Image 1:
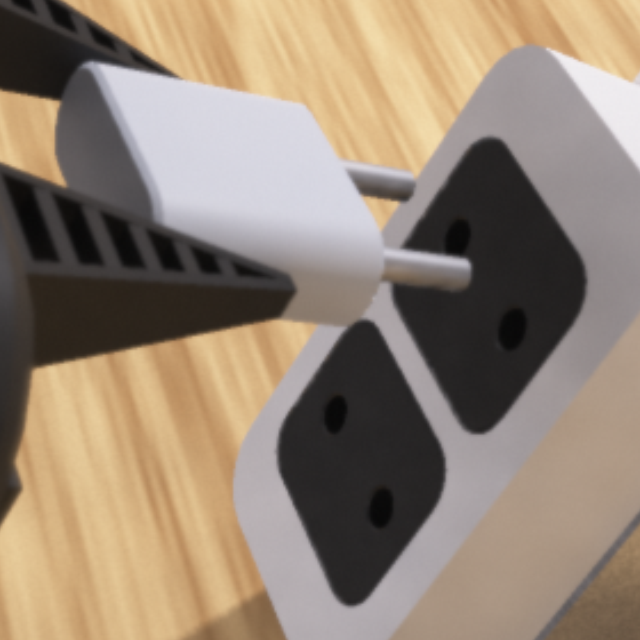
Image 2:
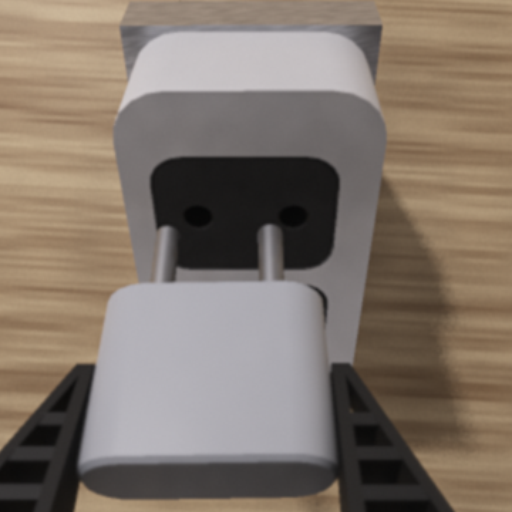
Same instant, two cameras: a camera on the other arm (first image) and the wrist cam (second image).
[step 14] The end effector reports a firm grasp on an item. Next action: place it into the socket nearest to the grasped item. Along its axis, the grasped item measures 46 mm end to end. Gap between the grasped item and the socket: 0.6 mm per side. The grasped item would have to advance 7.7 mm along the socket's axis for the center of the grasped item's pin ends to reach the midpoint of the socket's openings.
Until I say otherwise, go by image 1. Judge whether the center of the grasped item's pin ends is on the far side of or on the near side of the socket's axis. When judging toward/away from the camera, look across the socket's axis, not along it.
far side
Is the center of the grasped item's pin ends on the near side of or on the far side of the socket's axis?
far side
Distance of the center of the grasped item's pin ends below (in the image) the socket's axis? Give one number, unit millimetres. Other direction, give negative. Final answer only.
-5
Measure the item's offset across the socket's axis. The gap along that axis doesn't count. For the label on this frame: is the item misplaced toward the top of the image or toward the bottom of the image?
Top
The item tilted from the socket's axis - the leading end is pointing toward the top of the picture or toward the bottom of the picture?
up
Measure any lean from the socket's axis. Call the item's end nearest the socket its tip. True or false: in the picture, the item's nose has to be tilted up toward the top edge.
False
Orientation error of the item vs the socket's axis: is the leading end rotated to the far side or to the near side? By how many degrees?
3 degrees to the near side
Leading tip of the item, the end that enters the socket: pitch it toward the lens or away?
Away
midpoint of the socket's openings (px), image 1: (481,282)
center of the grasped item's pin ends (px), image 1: (435,230)
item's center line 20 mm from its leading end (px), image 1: (302,209)
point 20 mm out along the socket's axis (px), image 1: (360,248)
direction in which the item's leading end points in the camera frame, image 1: [0.78, 0.07, 0.63]
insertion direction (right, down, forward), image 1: [0.72, 0.17, 0.67]
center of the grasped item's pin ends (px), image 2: (219,231)
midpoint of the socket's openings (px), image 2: (245,217)
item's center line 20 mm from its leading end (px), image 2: (215,321)
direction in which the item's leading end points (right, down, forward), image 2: [-0.01, -0.73, 0.68]
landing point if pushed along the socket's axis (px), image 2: (221,206)
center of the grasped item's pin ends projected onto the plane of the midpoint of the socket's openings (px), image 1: (480,243)
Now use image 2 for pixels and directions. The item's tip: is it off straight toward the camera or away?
Toward, by 7°.
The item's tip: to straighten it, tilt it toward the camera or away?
Away, by 7°.
